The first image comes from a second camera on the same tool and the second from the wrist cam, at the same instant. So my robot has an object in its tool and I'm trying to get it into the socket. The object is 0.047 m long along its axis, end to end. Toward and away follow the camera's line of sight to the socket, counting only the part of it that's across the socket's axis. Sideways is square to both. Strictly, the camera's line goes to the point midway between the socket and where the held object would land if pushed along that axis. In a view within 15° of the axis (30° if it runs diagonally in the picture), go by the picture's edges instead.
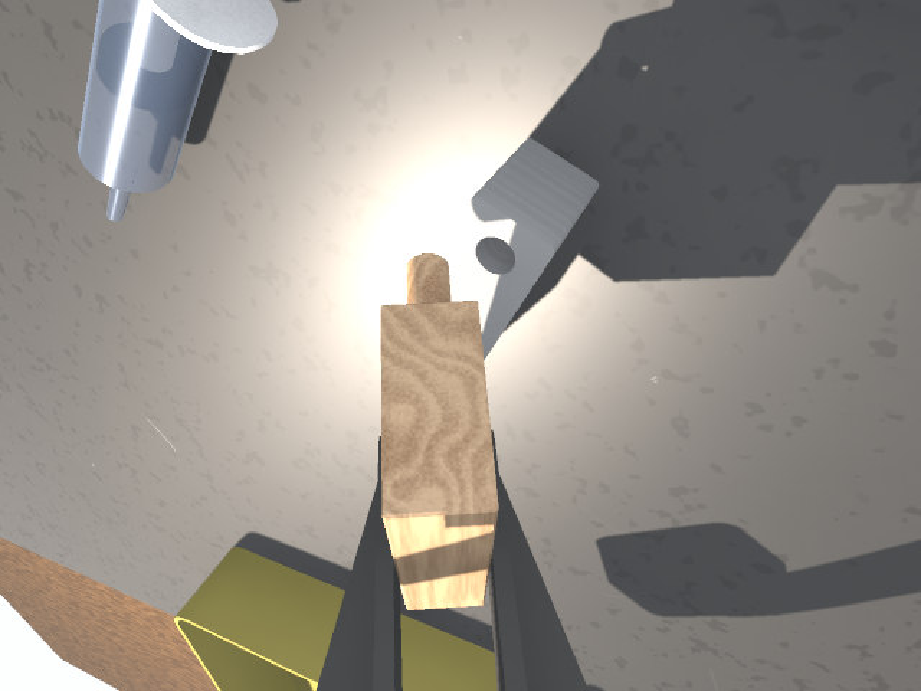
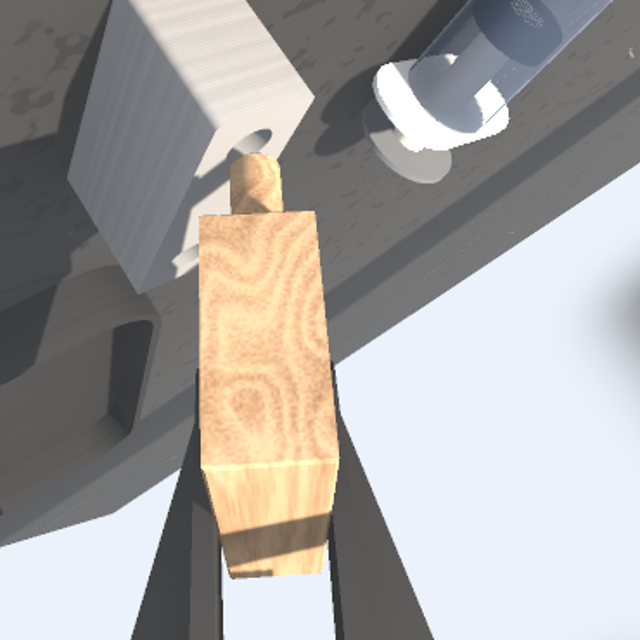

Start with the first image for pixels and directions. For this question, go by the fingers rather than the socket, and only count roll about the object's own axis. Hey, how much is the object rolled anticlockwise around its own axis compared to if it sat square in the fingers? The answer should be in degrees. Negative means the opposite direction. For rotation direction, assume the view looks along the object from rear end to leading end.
0
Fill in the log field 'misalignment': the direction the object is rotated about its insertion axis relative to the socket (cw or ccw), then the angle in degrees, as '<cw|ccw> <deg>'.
ccw 19
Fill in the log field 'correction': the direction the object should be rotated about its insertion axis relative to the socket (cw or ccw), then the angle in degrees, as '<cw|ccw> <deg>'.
cw 19
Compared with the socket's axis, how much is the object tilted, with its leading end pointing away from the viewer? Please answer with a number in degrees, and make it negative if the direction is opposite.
-1
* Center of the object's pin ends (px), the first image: (430, 320)
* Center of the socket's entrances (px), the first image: (462, 313)
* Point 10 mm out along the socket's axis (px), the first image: (439, 342)
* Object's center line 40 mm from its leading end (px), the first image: (441, 524)
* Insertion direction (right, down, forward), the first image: [0.43, -0.59, 0.68]
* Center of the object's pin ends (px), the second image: (258, 232)
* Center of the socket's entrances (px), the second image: (215, 206)
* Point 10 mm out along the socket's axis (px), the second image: (249, 257)
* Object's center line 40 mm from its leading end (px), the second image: (271, 477)
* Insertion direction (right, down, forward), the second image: [-0.54, -0.81, 0.22]
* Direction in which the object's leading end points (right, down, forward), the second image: [-0.07, -0.84, 0.54]
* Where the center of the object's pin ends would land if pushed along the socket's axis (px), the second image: (235, 199)
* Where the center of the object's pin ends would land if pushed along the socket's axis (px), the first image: (445, 300)
